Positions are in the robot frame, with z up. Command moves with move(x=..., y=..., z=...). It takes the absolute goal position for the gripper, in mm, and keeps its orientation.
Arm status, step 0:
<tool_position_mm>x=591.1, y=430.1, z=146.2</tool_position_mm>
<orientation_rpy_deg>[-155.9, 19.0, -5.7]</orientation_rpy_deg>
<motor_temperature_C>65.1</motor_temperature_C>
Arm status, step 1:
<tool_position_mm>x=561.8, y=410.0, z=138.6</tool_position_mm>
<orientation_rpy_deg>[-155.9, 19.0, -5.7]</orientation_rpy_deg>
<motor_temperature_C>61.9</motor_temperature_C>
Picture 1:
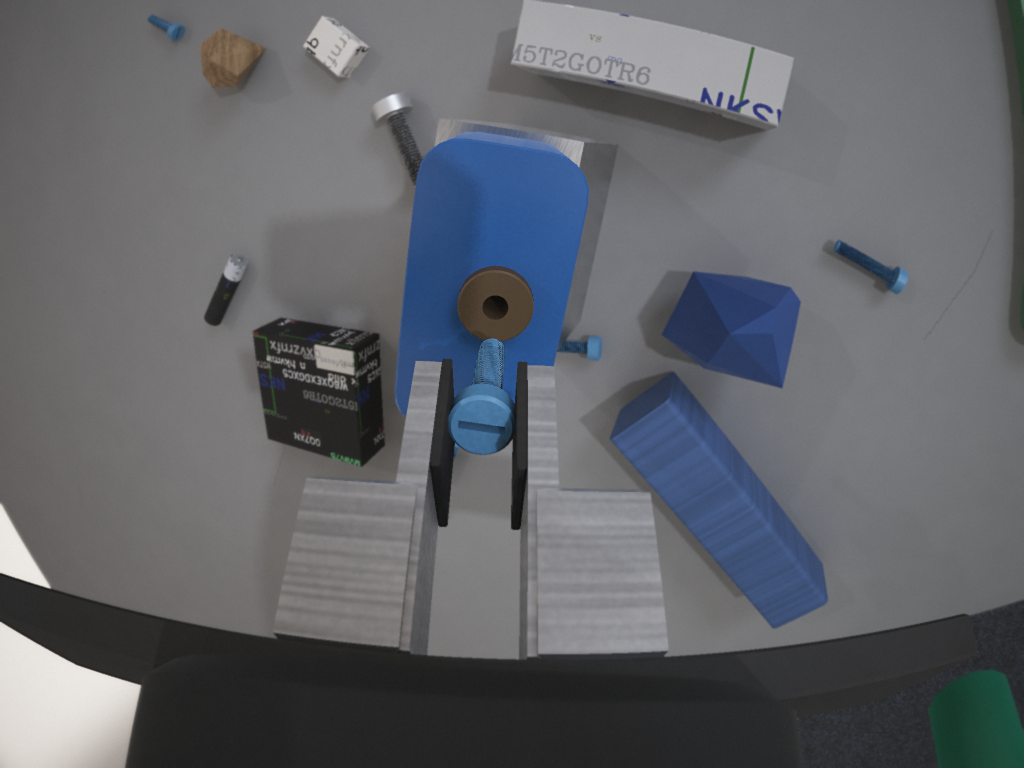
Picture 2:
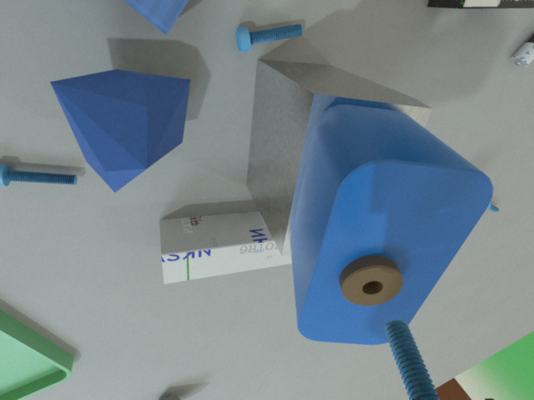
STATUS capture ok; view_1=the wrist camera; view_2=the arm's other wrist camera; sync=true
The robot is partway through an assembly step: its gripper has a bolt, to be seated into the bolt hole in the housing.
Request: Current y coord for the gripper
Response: 410.0
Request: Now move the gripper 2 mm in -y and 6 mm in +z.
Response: move(x=561.8, y=408.0, z=144.6)
